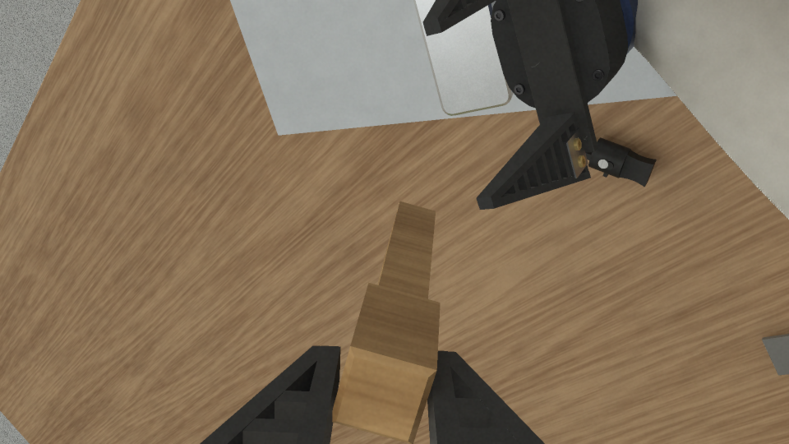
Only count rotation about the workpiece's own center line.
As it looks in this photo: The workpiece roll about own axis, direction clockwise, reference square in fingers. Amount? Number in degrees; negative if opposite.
+12.6
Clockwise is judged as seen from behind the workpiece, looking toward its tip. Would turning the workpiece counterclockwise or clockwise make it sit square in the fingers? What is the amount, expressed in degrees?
12.6 deg counterclockwise
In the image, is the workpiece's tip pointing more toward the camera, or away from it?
away
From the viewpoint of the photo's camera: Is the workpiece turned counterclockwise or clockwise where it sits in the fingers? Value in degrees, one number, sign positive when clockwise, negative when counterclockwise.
+12.6
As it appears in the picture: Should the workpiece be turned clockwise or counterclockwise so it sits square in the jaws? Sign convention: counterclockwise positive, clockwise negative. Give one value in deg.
+12.6
